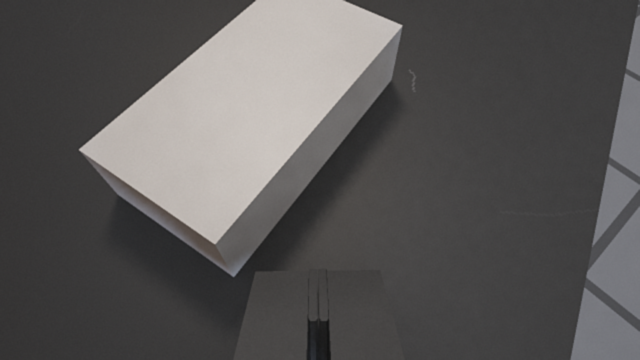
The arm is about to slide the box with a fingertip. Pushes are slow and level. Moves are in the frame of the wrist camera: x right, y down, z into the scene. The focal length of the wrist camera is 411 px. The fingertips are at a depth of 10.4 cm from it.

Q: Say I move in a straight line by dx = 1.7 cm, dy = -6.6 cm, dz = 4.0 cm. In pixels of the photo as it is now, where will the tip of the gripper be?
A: (368, 74)

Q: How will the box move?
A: It slides, and turns counterclockwise by about 15° (seen from above).

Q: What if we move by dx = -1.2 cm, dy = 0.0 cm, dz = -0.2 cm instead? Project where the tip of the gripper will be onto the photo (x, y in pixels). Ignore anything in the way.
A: (270, 298)

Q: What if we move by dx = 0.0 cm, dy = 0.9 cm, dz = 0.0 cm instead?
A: (316, 329)
